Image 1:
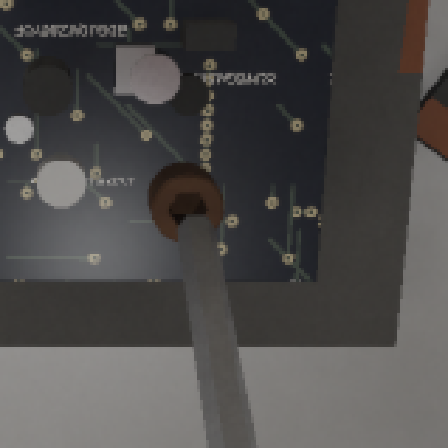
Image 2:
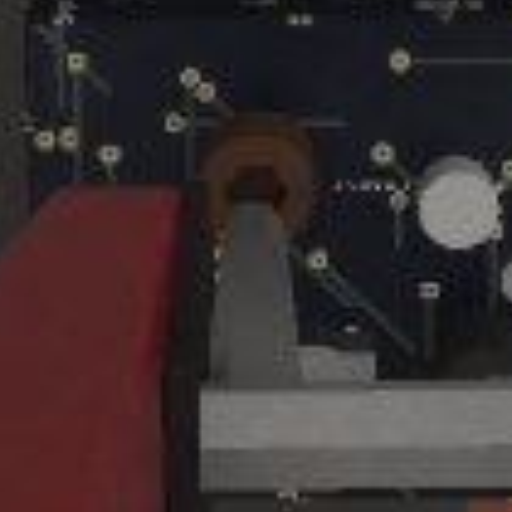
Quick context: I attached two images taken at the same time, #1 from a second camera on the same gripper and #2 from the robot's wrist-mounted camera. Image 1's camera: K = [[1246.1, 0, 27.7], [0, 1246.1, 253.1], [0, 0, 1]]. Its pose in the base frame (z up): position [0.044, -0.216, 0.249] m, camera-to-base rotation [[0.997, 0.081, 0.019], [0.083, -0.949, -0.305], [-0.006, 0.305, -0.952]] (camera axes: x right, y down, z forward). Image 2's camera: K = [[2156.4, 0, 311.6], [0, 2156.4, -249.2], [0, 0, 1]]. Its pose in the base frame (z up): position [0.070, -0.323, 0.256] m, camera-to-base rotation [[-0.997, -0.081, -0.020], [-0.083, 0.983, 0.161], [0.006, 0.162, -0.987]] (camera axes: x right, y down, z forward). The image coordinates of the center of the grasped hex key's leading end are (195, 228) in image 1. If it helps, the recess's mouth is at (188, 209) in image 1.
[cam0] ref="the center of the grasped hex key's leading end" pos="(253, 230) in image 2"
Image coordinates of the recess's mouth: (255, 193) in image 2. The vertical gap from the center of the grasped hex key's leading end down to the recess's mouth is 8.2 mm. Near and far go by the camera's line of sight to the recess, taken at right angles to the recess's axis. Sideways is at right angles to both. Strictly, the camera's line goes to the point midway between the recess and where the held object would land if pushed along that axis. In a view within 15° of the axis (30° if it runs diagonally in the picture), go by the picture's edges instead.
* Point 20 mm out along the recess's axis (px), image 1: (208, 256)
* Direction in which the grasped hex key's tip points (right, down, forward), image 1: [0.03, -0.53, 0.85]
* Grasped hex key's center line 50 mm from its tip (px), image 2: (254, 353)
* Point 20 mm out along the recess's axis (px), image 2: (250, 295)
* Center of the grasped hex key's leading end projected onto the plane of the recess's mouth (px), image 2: (256, 192)
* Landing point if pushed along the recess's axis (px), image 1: (188, 210)
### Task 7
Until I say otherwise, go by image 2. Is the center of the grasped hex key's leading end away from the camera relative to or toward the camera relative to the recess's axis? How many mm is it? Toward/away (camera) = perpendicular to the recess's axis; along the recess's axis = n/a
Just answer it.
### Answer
0 mm
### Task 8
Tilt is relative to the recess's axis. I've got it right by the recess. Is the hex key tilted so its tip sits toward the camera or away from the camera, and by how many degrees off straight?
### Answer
Tip away from the camera, 14.5°
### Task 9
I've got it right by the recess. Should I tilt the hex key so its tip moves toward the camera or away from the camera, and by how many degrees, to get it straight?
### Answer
Tip toward the camera, 14.5°
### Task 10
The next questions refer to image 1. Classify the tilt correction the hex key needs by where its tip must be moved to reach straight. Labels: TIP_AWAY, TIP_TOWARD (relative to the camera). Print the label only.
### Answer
TIP_AWAY
